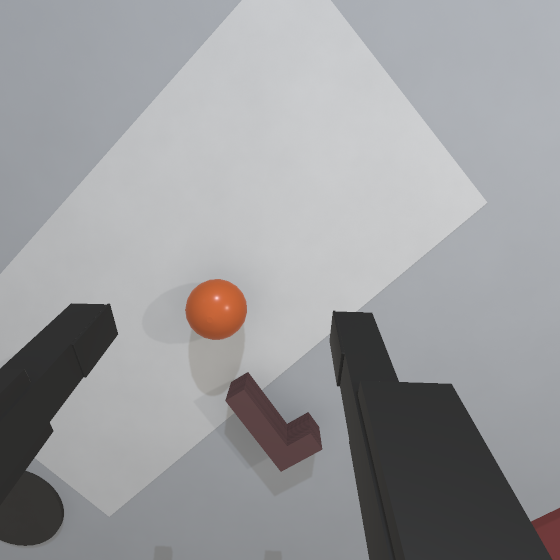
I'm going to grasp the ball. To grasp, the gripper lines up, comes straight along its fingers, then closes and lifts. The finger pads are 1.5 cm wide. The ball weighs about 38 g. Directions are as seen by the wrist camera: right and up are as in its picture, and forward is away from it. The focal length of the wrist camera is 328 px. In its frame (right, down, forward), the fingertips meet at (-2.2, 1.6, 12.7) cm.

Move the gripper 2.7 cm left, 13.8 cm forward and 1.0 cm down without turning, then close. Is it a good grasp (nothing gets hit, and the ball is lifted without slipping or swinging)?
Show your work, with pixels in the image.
Open fingertips: (167, 310) and (271, 313)
Their height above the table: 2.9 cm
Way in: clear.
The fingers overlap it by 2.1 cm from their tips.
Width at the pads: 4.8 cm
Once gripped, the pads press on it about 10° from head-on.
Weight: about 38 g
Center of mass: (216, 309)
The pads can hold that.
Answer: Yes
